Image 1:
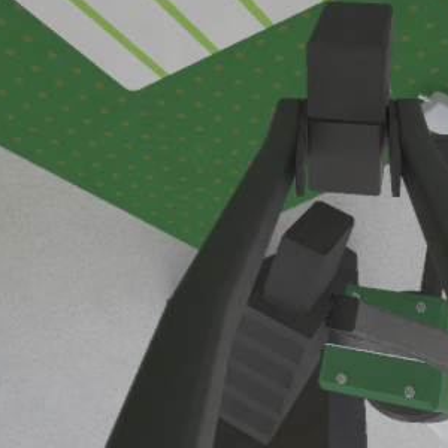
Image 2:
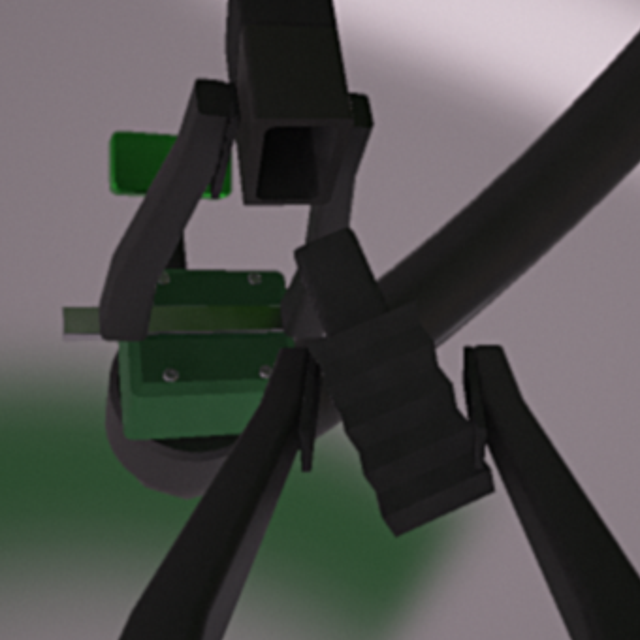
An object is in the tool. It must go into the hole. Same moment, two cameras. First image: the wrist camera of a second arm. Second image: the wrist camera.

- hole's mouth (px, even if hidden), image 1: [350, 160]
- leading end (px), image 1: [321, 226]
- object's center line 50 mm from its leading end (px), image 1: [276, 346]
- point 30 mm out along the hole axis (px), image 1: [349, 234]
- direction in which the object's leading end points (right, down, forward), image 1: [0.32, -0.89, -0.33]
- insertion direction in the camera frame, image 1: [0.01, -0.90, -0.44]
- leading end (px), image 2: [324, 252]
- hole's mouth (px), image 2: [294, 165]
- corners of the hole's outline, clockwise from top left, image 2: [265, 126], [340, 126], [319, 199], [254, 200]
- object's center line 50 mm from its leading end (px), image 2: [406, 437]
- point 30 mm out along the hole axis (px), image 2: [311, 281]
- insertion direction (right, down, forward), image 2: [-0.16, -0.94, 0.31]
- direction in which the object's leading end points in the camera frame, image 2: [-0.41, -0.91, 0.09]
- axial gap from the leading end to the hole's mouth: 15.1 mm
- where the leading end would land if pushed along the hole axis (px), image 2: [316, 199]
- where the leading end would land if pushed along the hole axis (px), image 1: [321, 186]
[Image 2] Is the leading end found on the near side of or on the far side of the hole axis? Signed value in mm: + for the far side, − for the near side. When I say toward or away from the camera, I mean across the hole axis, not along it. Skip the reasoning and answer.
+17.0
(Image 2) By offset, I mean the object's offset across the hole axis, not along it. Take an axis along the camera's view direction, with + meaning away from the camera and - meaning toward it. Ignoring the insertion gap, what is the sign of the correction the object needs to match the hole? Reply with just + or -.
-
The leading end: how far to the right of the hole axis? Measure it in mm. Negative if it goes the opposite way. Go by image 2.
+4.1
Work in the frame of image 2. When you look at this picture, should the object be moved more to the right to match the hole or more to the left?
left
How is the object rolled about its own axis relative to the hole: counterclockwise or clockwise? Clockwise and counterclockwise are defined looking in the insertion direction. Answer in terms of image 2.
counterclockwise
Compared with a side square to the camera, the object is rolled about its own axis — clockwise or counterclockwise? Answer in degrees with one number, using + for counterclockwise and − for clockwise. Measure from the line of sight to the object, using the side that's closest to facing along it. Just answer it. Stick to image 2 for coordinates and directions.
-3.3
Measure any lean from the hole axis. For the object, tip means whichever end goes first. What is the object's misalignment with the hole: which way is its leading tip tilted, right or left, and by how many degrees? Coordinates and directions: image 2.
Left, 15.3 degrees
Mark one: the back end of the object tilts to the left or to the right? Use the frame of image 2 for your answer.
right
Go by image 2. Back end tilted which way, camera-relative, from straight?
Away from the camera.
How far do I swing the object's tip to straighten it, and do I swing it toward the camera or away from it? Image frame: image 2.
11.2°, away from the camera
